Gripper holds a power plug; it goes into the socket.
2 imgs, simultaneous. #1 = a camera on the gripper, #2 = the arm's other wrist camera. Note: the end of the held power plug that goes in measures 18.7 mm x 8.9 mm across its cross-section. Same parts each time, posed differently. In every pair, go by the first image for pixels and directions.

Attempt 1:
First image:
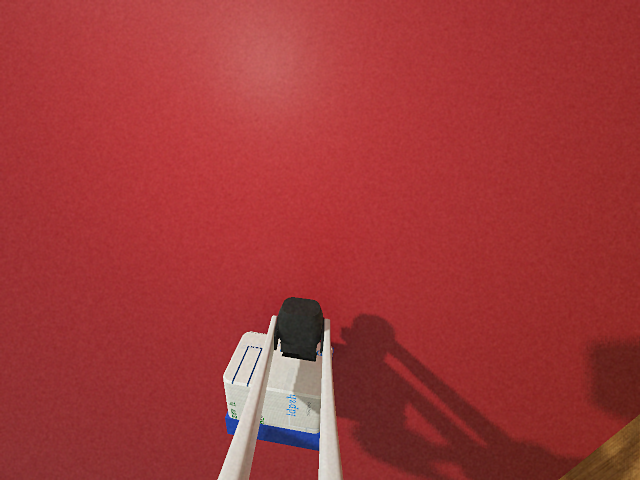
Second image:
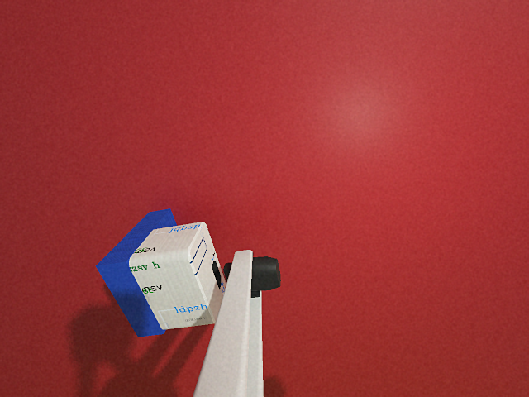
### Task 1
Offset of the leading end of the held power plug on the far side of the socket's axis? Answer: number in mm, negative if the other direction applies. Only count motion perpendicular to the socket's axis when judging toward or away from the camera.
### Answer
-3.1
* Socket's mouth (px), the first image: (300, 352)
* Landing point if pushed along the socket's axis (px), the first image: (298, 356)
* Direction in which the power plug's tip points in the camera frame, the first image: [-0.08, 0.82, 0.57]

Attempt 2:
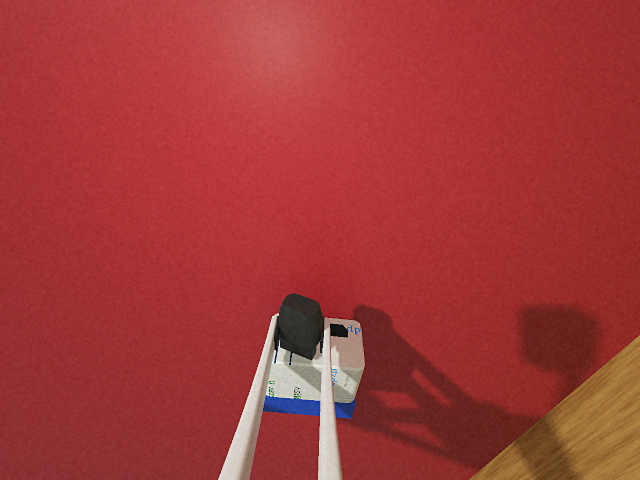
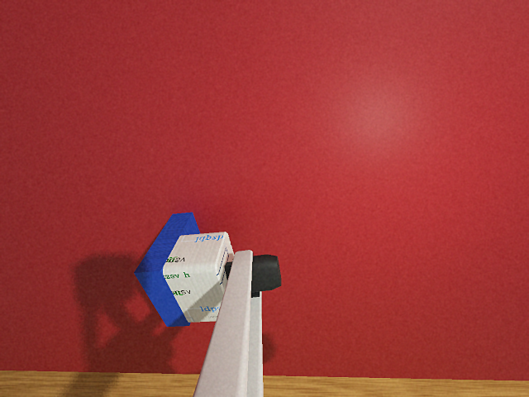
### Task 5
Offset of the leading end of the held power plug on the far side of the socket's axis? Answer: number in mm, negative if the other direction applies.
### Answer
-17.0
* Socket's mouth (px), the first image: (331, 329)
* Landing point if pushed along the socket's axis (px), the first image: (299, 350)
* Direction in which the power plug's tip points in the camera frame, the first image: [-0.07, 0.85, 0.51]

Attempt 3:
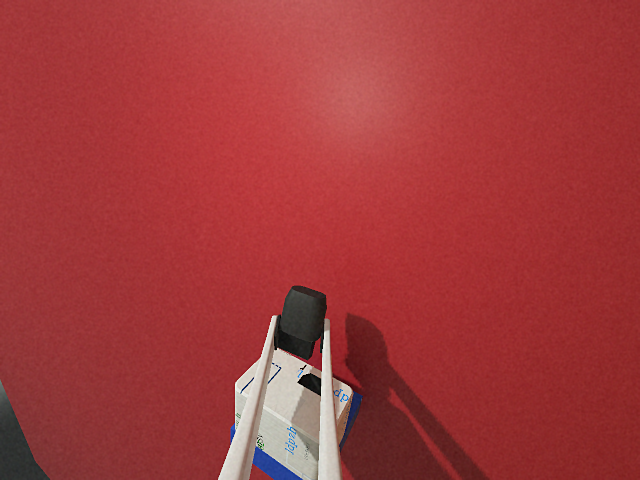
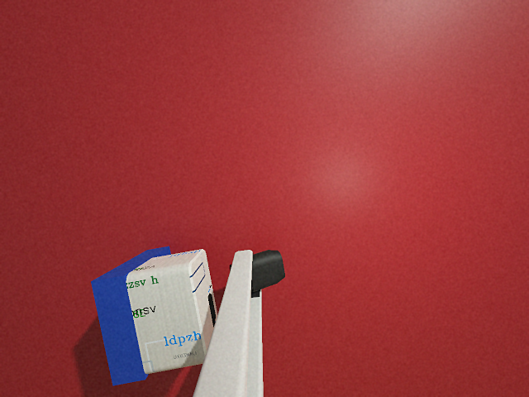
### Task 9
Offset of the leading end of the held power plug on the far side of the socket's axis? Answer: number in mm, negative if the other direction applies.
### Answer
+6.5
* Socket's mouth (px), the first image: (317, 385)
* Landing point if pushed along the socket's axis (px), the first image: (292, 371)
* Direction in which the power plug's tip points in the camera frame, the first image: [-0.23, 0.97, 0.12]

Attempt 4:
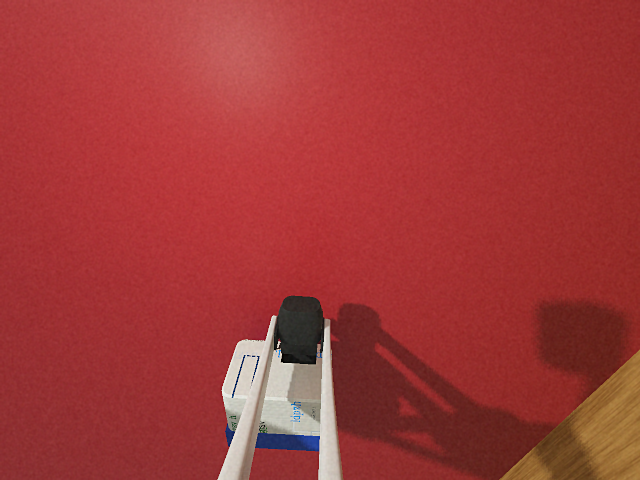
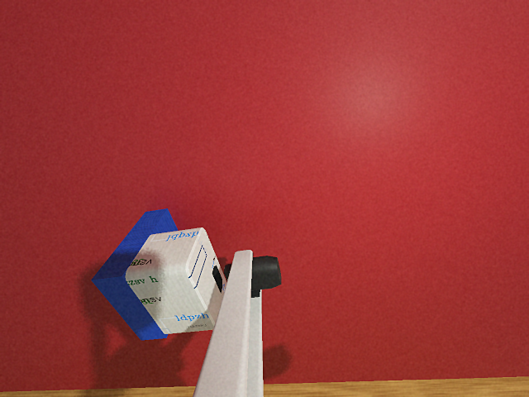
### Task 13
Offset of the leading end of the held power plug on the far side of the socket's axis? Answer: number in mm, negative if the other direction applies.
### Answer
0.0
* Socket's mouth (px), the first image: (299, 356)
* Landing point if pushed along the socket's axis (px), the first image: (299, 356)
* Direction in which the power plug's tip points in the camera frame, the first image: [-0.07, 0.85, 0.51]
